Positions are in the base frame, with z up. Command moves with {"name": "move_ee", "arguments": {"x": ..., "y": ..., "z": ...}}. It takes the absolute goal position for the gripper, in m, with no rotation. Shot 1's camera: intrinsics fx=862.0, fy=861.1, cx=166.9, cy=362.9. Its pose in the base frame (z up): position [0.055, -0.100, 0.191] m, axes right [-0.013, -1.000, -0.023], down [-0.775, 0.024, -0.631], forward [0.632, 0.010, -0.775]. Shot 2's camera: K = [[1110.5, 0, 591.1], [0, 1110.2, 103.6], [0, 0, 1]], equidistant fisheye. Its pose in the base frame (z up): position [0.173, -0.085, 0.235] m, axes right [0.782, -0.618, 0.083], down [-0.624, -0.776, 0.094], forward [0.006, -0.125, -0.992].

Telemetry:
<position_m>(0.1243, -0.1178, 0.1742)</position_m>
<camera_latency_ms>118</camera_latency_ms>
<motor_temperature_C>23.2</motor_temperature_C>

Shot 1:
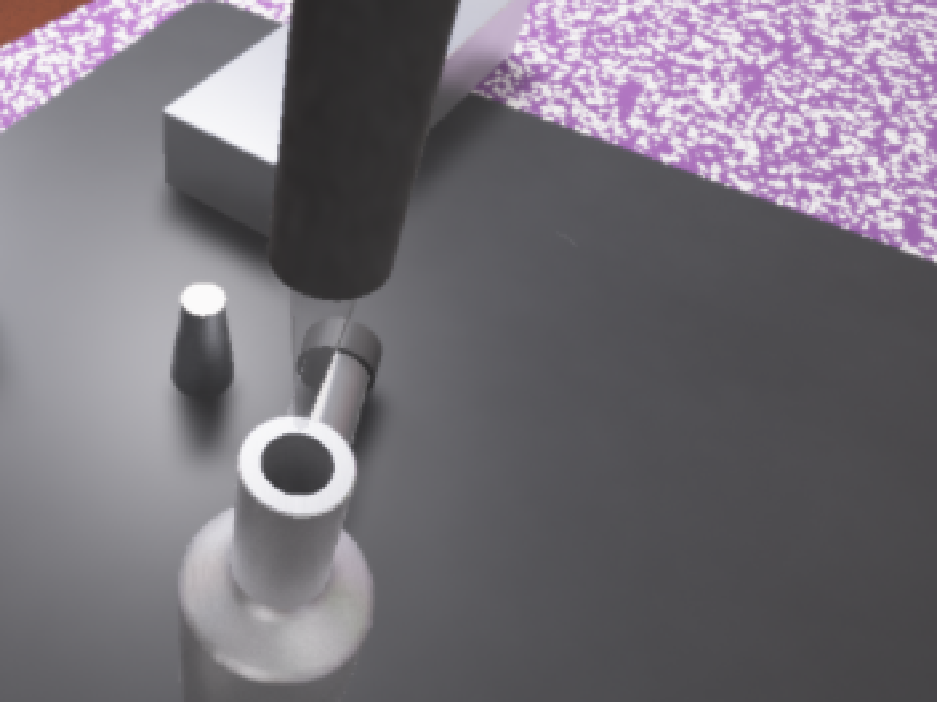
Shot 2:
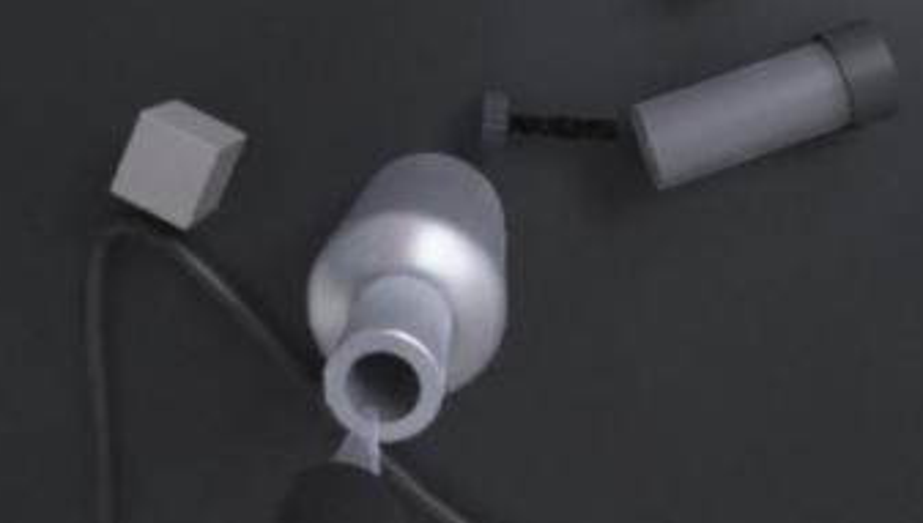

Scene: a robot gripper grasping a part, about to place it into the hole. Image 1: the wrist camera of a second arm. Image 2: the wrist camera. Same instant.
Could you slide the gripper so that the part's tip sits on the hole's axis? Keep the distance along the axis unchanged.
{"name": "move_ee", "arguments": {"x": 0.1248, "y": -0.1183, "z": 0.1742}}
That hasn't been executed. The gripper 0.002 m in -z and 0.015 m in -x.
{"name": "move_ee", "arguments": {"x": 0.1093, "y": -0.1178, "z": 0.1722}}
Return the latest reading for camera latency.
118 ms
